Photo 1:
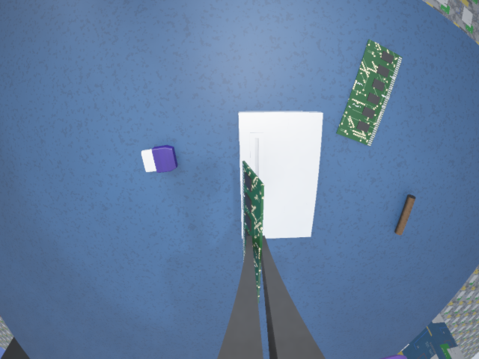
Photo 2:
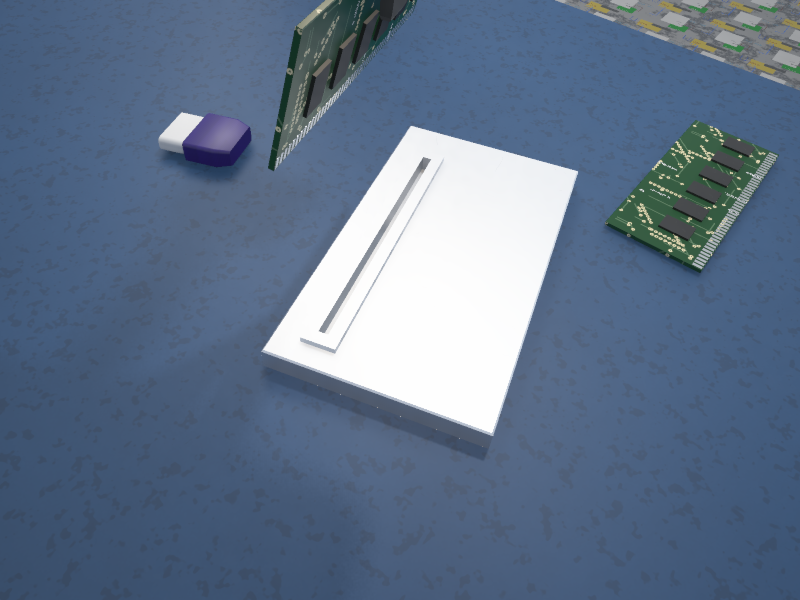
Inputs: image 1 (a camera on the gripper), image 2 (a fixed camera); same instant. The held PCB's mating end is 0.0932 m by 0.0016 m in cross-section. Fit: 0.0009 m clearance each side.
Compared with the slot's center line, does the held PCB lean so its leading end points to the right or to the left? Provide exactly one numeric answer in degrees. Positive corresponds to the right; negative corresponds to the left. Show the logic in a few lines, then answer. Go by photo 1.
Leading end at x=243, y=221
30 mm back along its center line: x=256, y=246
If it were straight, that would be at x=243, y=247
The difference has a component of 12.8 px to the right
At about 1.6 px/mm, that's 12.8 / 1.6 = 8.0 mm
Its tail end leans asin(8.0 / 30) = 15° that way, so its leading end points to the left
Answer: -15

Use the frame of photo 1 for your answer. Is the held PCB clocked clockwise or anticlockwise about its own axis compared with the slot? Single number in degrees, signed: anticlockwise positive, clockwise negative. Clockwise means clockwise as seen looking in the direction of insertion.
-1

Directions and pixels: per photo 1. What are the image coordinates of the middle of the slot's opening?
x=256, y=188

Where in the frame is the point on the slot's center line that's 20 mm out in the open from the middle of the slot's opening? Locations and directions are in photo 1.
x=257, y=198

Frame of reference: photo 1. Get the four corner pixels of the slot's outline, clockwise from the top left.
x=254, y=138, x=258, y=138, x=258, y=230, x=255, y=230

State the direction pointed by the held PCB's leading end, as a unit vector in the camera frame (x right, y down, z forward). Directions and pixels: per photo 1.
[-0.24, -0.39, 0.89]

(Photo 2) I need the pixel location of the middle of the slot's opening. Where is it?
x=382, y=233

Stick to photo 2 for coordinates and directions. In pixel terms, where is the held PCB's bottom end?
x=351, y=78

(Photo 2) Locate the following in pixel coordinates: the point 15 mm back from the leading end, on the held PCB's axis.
x=365, y=32

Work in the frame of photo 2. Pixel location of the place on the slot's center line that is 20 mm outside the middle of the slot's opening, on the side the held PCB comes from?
x=384, y=189

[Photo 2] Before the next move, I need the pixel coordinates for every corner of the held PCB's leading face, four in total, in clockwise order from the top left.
x=405, y=13, x=410, y=16, x=278, y=166, x=272, y=163

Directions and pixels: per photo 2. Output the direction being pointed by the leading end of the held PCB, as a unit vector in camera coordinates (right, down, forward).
[-0.30, 0.54, 0.79]

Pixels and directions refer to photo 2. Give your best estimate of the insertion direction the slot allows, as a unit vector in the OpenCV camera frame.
[-0.06, 0.65, 0.76]

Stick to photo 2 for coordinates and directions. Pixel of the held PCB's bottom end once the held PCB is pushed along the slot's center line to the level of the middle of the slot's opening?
x=352, y=223

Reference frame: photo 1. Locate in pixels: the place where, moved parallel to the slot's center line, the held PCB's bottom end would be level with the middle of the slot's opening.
x=244, y=187

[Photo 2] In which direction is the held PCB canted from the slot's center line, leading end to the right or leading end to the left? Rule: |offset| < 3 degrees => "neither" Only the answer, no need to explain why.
Left
